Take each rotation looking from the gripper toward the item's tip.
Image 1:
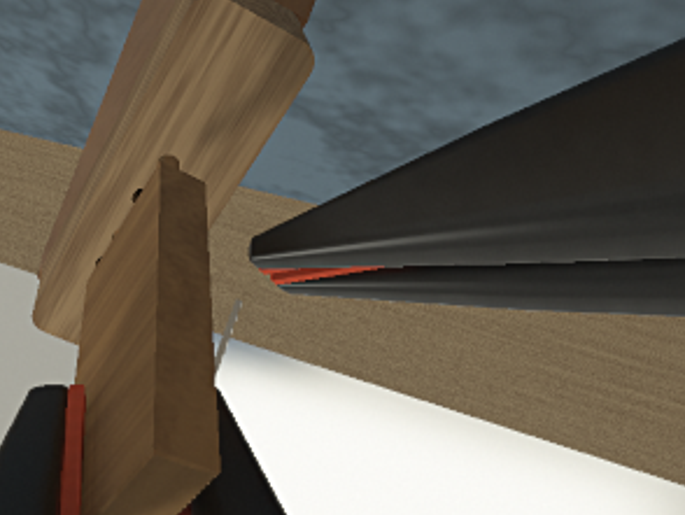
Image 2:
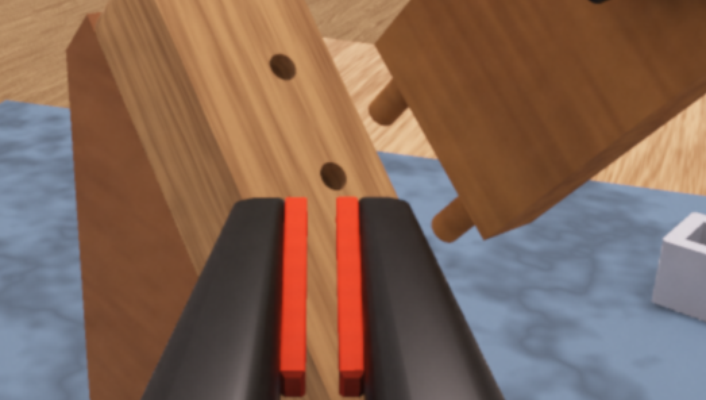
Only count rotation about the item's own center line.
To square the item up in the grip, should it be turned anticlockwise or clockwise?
anticlockwise

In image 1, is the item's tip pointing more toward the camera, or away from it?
away

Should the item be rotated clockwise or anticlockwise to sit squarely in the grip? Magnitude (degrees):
anticlockwise, 27°
